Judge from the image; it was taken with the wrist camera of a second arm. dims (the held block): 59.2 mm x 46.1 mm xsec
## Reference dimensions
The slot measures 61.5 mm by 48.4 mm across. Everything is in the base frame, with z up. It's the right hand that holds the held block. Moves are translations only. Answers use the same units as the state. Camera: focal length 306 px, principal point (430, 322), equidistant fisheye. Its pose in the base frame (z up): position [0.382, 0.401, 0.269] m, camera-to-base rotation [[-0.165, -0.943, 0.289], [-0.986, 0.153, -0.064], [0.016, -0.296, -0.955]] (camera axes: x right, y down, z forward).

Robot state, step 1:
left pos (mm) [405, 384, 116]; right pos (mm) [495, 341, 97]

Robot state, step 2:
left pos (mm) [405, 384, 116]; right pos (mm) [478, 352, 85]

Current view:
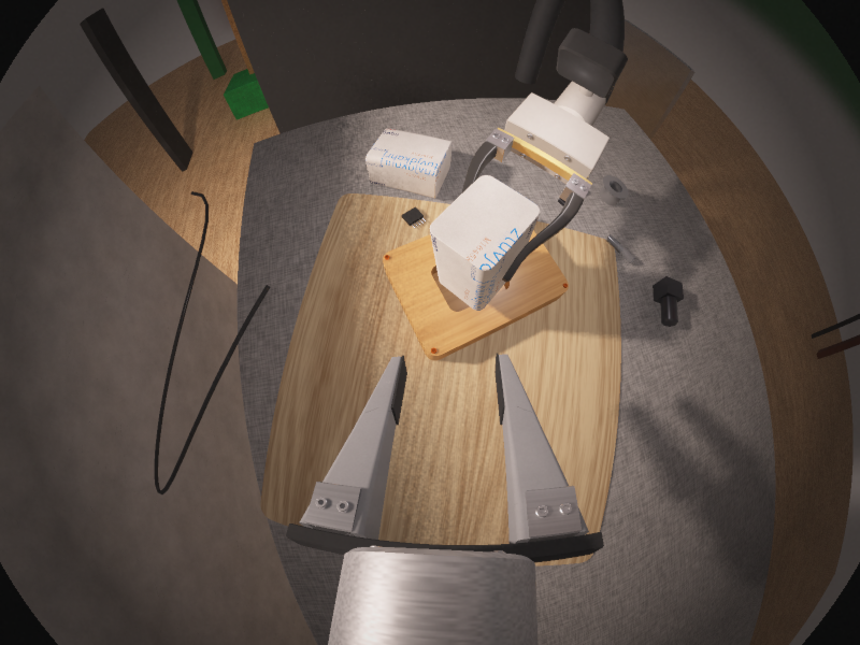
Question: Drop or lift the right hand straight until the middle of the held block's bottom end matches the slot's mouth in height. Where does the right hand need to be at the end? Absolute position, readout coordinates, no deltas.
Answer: [478, 352, 64]
